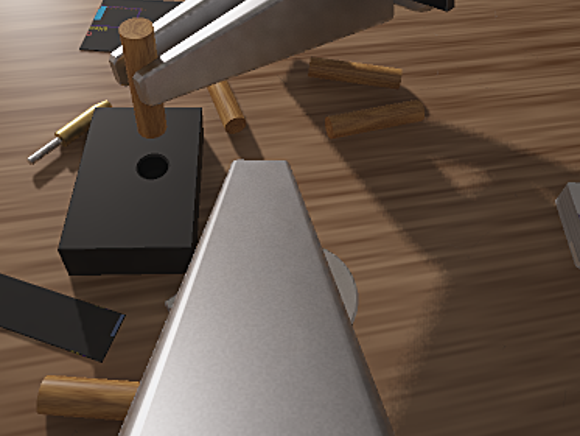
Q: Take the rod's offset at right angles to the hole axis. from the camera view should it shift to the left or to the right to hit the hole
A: to the left

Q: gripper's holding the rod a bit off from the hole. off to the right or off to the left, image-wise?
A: to the right

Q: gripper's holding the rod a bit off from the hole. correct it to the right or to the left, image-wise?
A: to the left
